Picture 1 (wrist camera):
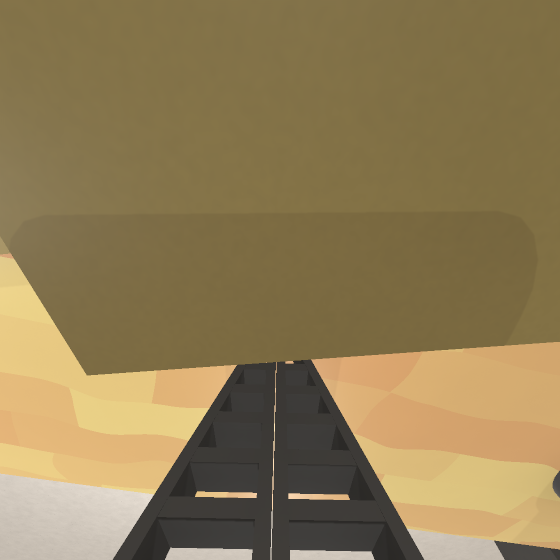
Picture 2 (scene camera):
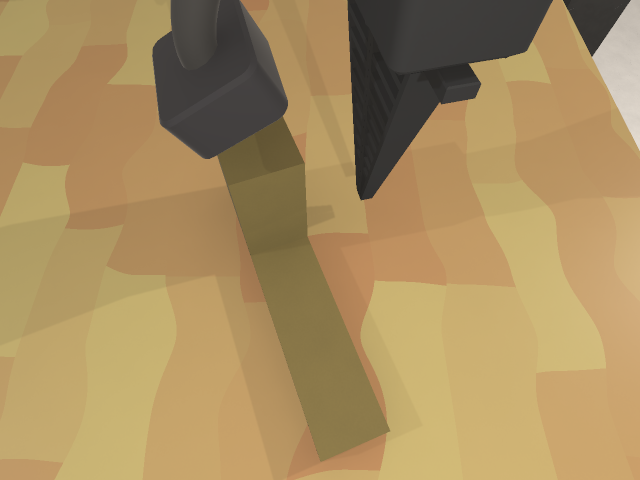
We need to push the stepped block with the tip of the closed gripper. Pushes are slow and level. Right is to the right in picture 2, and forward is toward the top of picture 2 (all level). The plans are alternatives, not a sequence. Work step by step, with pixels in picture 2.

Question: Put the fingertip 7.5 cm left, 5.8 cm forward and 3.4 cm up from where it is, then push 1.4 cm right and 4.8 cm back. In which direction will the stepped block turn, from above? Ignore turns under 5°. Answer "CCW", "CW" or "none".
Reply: Center of mass: (270, 213)
Path: (236, 76) to (254, 138)
Looking along the push, its line passes 0.2 cm left of the center of mass.
That leaves almost no lever to turn it.
Answer: none

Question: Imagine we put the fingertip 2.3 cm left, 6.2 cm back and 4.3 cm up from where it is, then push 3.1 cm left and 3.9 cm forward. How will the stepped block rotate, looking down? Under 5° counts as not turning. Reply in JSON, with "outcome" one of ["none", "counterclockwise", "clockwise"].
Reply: Center of mass: (270, 213)
Path: (328, 253) to (260, 178)
The line of the push goes through the center of mass.
That leaves almost no lever to turn it.
Answer: {"outcome": "none"}

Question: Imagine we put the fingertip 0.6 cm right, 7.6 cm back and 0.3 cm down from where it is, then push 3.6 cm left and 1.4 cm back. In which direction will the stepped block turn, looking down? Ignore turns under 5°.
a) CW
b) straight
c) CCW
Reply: Center of mass: (270, 213)
Path: (382, 320) to (310, 348)
Looking along the push, its line passes 6.7 cm left of the center of mass.
Pushing on the left turns it clockwise.
Answer: a

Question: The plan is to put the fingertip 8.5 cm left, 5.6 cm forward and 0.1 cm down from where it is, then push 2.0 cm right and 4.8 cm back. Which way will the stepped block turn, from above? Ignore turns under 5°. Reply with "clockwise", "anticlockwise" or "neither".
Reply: Center of mass: (270, 213)
Path: (229, 123) to (253, 182)
The line of the push goes through the center of mass.
That leaves almost no lever to turn it.
Answer: neither

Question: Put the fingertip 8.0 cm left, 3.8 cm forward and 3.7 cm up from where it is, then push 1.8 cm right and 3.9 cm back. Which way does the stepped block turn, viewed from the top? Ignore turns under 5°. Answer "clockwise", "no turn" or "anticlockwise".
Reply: Center of mass: (270, 213)
Path: (221, 95) to (248, 151)
The line of the push goes through the center of mass.
That leaves almost no lever to turn it.
Answer: no turn

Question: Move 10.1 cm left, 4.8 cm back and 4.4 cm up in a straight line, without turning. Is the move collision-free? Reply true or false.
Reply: Path of the gripper's tip: (364, 193) to (146, 222)
Height above the table: 1.2 cm to 5.6 cm
After 3.7 cm, a finger hits the stepped block at (303, 163).
Answer: false

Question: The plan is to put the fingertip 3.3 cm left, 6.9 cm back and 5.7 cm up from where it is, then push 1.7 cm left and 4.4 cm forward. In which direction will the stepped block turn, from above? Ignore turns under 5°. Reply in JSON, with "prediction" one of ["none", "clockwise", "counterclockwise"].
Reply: Center of mass: (270, 213)
Path: (302, 254) to (265, 162)
Looking along the push, its line passes 0.2 cm right of the center of mass.
That leaves almost no lever to turn it.
Answer: {"prediction": "none"}

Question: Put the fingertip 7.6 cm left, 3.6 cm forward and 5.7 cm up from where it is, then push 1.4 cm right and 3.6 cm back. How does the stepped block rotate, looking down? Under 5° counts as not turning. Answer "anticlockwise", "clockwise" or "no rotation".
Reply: Center of mass: (270, 213)
Path: (222, 67) to (243, 119)
The line of the push goes through the center of mass.
That leaves almost no lever to turn it.
Answer: no rotation
